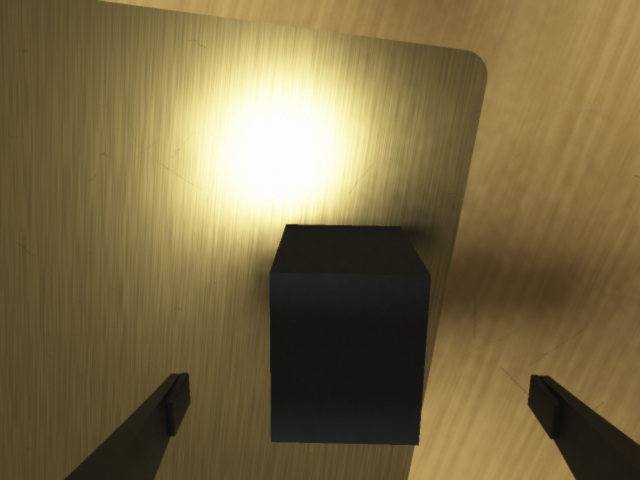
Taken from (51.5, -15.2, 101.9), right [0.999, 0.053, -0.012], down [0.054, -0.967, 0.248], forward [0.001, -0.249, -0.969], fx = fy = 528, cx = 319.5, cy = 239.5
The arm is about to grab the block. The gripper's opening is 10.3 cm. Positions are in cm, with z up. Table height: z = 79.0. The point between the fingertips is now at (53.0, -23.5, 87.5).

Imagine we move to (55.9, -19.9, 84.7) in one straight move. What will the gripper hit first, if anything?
The block

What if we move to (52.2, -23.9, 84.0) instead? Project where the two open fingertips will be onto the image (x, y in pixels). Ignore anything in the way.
(191, 348) and (470, 349)

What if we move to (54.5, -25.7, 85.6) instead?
(247, 419) and (543, 421)

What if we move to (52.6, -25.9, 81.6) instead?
(215, 367) and (459, 369)

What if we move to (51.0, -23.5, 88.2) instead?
(115, 397) and (469, 399)
